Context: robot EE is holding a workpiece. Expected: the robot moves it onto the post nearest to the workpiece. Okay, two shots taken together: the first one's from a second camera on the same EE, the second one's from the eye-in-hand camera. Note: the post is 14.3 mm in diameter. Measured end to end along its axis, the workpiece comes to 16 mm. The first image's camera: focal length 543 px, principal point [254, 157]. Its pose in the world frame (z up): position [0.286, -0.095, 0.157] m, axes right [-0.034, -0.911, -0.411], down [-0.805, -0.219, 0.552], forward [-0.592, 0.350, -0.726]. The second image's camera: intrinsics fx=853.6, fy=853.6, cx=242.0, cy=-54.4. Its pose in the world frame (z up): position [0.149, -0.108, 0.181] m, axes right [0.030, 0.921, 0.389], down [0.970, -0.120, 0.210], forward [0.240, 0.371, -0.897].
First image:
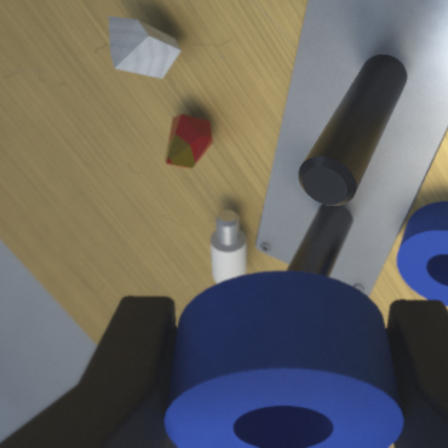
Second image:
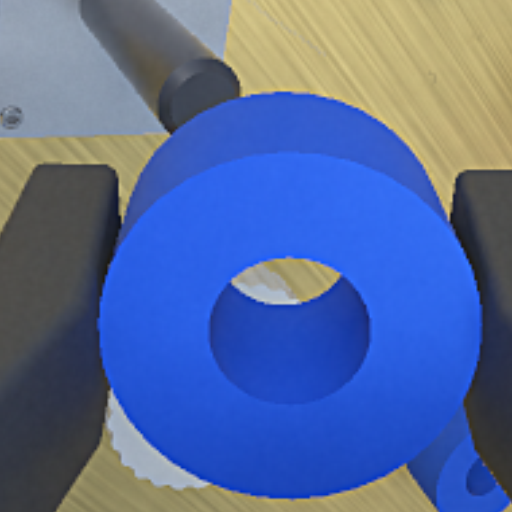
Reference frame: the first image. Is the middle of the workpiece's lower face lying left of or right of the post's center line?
Right

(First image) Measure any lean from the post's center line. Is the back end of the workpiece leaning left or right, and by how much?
Right, 23°

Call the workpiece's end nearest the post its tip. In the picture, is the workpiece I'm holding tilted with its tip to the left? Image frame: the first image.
Yes
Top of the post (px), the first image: [324, 186]
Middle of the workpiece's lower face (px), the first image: [280, 334]
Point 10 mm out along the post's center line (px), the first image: [309, 213]
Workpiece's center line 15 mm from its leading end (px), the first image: [282, 421]
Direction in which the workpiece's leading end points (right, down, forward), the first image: [0.01, -0.64, 0.76]
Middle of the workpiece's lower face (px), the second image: [283, 243]
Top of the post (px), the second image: [203, 104]
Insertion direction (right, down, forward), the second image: [-0.39, -0.21, 0.90]
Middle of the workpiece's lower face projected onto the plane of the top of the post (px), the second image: [170, 106]
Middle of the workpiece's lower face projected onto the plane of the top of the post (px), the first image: [347, 194]
